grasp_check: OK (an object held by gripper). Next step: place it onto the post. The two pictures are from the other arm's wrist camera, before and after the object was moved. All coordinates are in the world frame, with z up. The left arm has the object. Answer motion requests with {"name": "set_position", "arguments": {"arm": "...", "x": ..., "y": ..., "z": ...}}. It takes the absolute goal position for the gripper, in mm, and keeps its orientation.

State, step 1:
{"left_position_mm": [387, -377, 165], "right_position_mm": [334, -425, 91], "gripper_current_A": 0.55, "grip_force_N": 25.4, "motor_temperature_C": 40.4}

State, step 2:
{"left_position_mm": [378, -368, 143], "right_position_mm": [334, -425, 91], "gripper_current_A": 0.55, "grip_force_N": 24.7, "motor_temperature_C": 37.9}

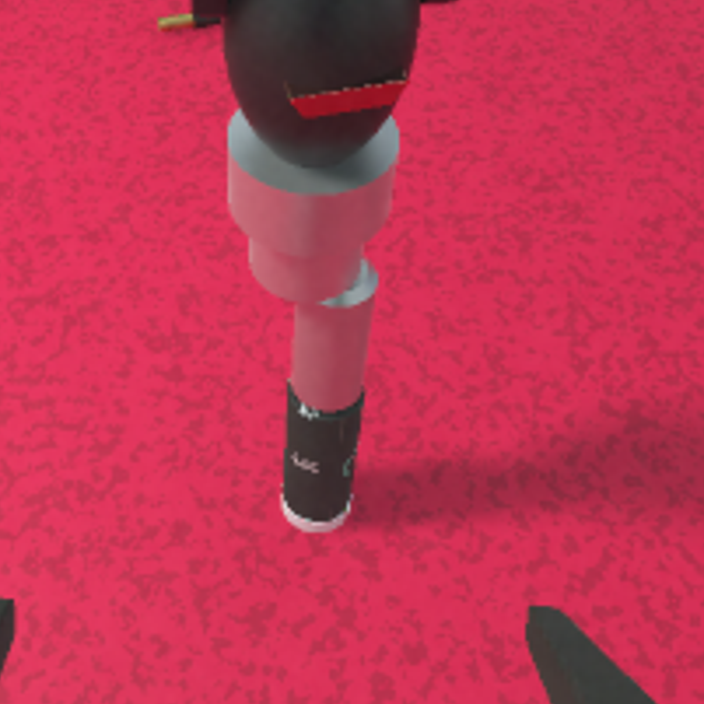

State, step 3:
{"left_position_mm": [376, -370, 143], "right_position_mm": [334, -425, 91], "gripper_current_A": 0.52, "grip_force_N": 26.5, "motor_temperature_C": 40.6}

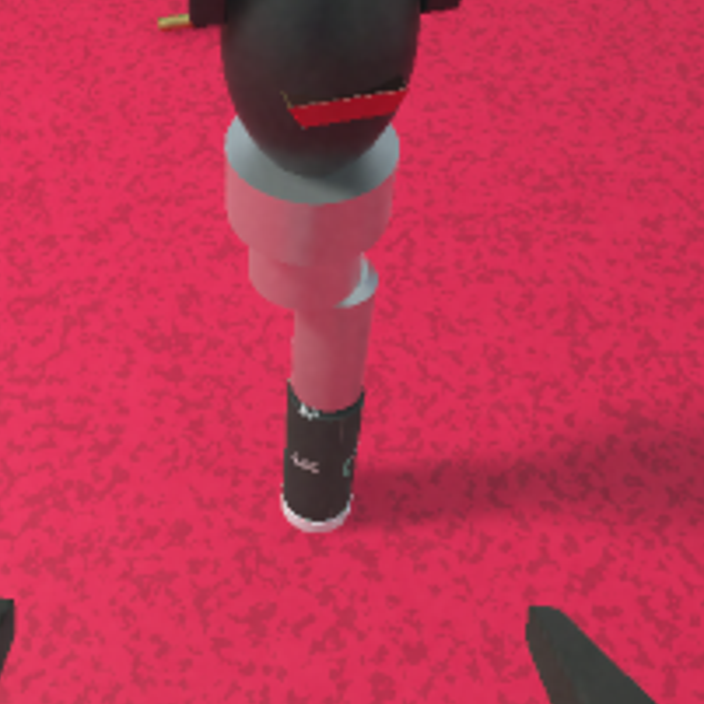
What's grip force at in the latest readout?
26.5 N
